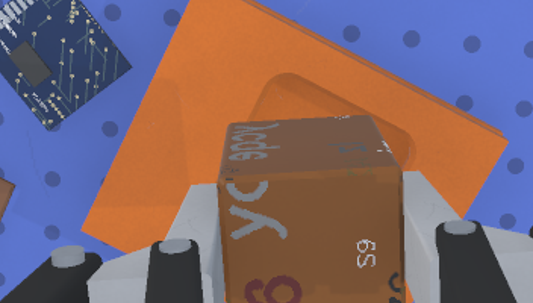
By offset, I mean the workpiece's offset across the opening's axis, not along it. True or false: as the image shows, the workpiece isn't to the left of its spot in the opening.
False

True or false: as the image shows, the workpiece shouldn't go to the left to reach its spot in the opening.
True

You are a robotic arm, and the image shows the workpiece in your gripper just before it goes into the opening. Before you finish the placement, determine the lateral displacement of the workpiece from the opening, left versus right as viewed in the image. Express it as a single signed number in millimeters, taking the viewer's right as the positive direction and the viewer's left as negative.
-1.5 mm

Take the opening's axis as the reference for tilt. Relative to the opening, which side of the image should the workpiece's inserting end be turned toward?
Right

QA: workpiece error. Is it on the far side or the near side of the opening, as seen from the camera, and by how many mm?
Near side, 4.4 mm

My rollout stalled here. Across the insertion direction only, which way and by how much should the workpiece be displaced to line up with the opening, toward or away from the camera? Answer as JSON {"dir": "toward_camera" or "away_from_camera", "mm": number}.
{"dir": "away_from_camera", "mm": 4.4}

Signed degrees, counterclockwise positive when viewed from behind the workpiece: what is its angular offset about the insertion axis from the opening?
+30

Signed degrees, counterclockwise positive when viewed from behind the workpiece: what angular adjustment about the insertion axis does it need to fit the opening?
-30

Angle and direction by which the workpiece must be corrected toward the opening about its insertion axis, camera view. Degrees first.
30° clockwise
